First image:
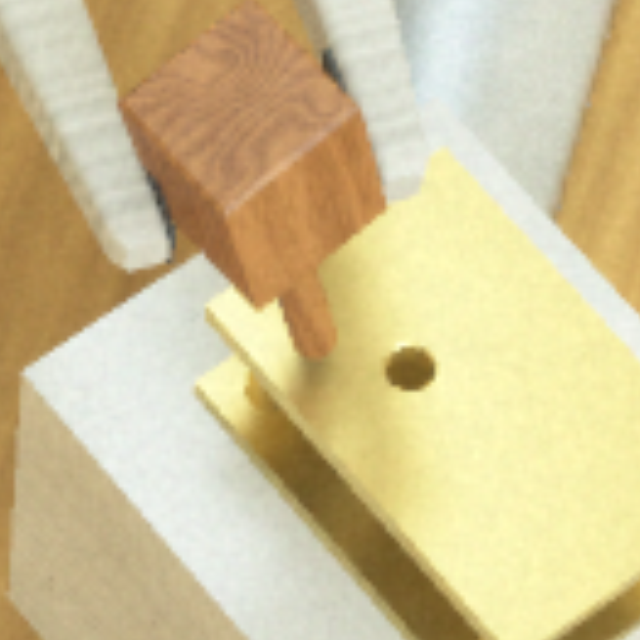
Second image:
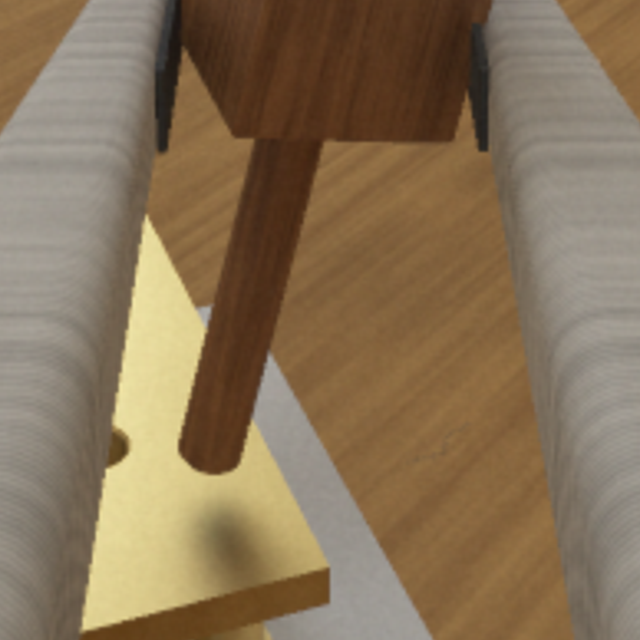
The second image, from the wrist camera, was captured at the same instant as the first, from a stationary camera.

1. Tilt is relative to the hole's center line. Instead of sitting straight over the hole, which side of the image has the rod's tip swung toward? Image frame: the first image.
Right
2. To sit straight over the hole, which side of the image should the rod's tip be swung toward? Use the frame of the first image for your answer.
Left
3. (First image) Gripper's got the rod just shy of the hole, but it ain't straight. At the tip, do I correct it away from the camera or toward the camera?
Toward
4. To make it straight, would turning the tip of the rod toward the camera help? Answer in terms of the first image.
Yes
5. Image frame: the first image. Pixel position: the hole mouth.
(410, 367)
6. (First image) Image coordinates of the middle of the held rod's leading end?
(315, 339)
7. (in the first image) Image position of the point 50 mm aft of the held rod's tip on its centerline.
(238, 109)
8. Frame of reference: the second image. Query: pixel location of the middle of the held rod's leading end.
(208, 456)
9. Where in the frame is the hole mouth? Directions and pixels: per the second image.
(93, 447)
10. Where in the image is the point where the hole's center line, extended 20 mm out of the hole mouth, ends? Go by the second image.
(83, 204)
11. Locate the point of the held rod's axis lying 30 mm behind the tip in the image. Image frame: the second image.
(303, 84)
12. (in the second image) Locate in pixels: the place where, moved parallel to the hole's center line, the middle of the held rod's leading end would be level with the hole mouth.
(208, 487)
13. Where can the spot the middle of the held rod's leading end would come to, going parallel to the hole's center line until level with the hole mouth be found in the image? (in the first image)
(312, 351)
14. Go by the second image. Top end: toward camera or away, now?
toward
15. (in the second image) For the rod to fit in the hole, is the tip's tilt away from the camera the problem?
Yes
